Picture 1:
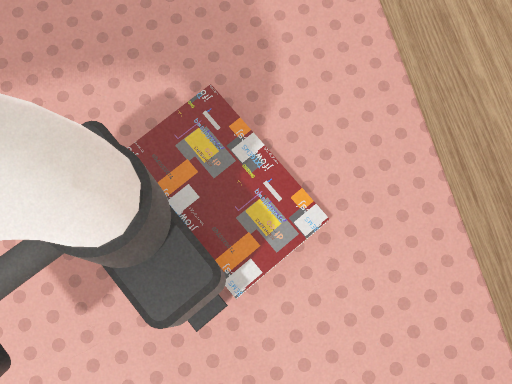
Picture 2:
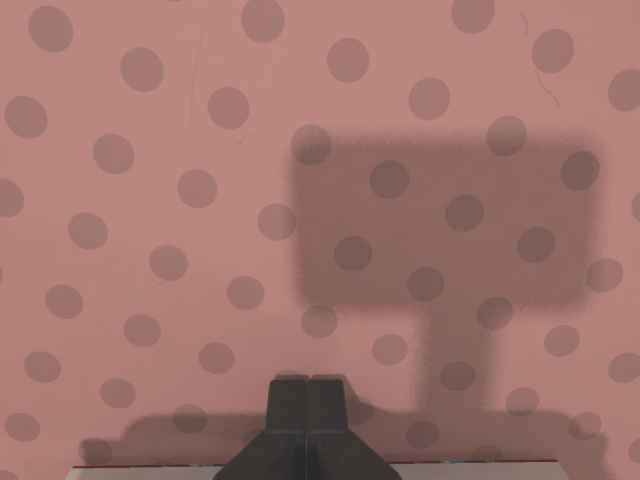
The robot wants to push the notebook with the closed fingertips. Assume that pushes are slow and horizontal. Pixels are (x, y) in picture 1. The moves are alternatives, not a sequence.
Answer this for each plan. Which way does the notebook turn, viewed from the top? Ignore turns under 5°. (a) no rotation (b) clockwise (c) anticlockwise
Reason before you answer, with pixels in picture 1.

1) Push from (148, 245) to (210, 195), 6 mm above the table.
Center of mass: (223, 188)
Looking along the push, its line passes 2 mm left of the center of mass.
That leaves almost no lever to turn it.
Answer: a

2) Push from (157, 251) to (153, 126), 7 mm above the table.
Center of mass: (223, 188)
Looking along the push, its line passes 46 mm left of the center of mass.
Pushing on the left turns it clockwise.
Answer: b

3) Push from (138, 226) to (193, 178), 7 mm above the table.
Center of mass: (223, 188)
Looking along the push, its line passes 19 mm left of the center of mass.
Pushing on the left turns it clockwise.
Answer: b

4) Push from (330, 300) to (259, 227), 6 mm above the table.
Center of mass: (223, 188)
Looking along the push, its line passes 1 mm left of the center of mass.
That leaves almost no lever to turn it.
Answer: a

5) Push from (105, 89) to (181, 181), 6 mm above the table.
Center of mass: (223, 188)
Looking along the push, its line passes 19 mm right of the center of mass.
Pushing on the right turns it counterclockwise.
Answer: c
